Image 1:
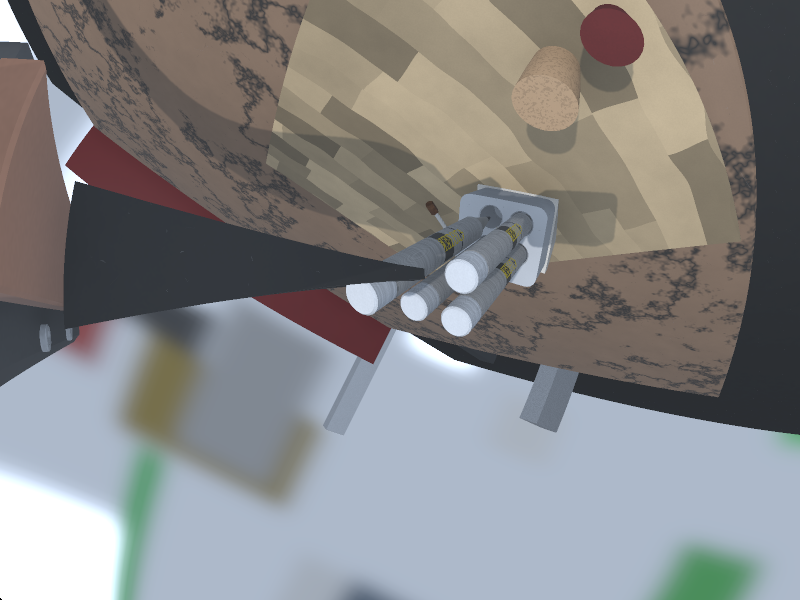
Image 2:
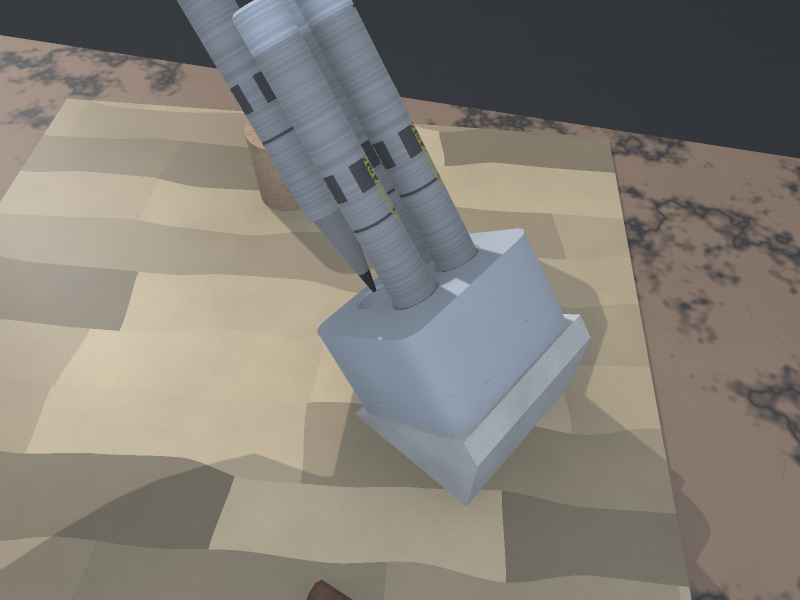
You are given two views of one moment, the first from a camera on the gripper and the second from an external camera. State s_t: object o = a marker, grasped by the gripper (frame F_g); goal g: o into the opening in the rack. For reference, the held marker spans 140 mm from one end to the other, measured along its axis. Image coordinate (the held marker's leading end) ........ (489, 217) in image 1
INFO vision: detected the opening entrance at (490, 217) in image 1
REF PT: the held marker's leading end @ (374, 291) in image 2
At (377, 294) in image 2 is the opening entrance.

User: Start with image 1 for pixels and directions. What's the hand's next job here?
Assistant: It's lined up and straight, so slide it straight in.
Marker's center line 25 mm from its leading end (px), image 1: (476, 225)
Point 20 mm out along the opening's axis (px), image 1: (480, 223)
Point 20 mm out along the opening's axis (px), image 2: (351, 249)
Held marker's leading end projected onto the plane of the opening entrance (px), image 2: (376, 294)
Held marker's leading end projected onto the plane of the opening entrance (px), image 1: (490, 217)
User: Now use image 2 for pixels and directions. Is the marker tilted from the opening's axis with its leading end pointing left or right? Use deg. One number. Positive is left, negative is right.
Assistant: -0.1
